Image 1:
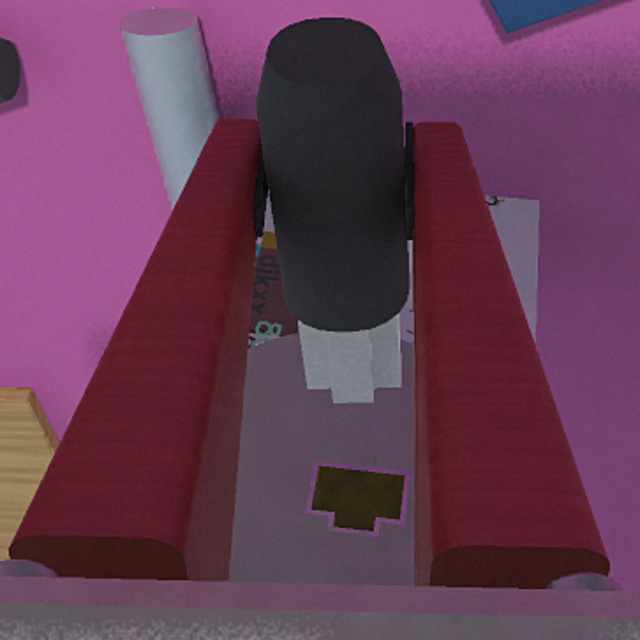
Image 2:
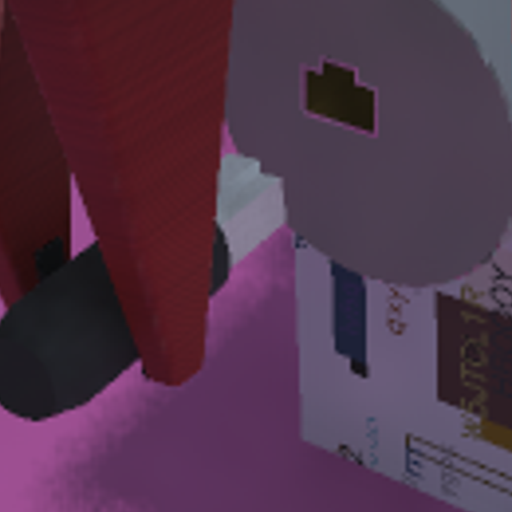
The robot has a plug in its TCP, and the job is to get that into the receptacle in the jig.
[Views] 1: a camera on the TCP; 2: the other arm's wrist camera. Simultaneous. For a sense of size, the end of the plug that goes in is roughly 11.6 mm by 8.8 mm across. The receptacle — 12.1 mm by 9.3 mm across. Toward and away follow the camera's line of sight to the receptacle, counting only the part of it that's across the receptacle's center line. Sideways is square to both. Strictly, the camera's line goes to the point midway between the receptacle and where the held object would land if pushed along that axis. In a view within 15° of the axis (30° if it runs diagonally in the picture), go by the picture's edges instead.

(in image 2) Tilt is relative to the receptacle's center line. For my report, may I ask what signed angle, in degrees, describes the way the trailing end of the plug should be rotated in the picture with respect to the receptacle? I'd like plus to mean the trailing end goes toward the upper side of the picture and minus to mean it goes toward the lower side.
+2°
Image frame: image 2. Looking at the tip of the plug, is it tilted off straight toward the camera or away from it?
Away
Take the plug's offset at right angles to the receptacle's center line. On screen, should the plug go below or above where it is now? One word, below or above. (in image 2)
above
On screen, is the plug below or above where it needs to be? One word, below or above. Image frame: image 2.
below
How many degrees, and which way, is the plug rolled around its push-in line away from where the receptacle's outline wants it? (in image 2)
6° counterclockwise.
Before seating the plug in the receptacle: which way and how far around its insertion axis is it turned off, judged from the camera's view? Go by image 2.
counterclockwise 6°
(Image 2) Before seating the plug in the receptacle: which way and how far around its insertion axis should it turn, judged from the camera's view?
clockwise 6°
